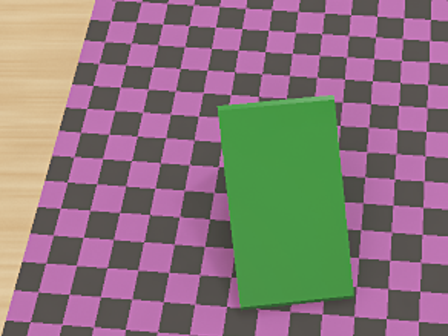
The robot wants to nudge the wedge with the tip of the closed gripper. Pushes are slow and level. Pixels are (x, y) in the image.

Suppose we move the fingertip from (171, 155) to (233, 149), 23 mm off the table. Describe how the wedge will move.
It slides, and turns clockwise by about 10° (seen from above).
